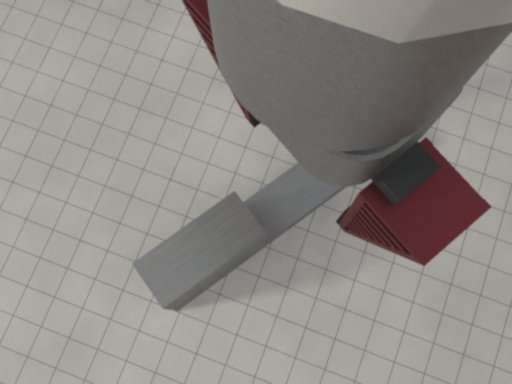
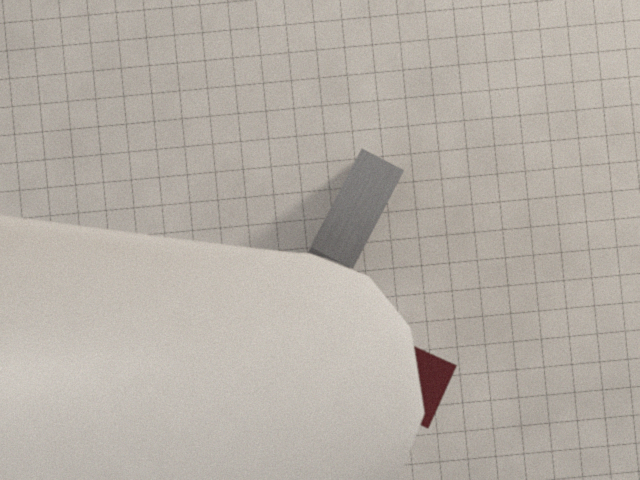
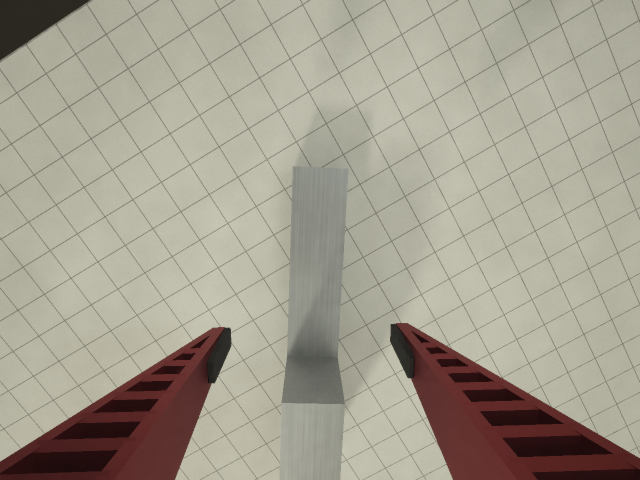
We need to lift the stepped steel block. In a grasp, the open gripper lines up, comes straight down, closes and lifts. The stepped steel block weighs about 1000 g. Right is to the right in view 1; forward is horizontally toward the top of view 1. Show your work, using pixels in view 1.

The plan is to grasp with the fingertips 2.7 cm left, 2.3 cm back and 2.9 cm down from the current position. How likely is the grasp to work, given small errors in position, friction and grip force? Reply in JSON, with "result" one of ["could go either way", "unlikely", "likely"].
Open fingertips: (210, 181) and (282, 269)
Their height above the table: 2.9 cm
Way in: clear.
The fingers overlap it by 2.6 cm from their tips.
Width at the pads: 2.6 cm
Once gripped, the pads press on it head-on.
Weight: about 1000 g
Center of mass: (242, 229), 0.4 cm horizontally from the middle of where it's gripped
The pads can hold that.
Answer: {"result": "likely"}
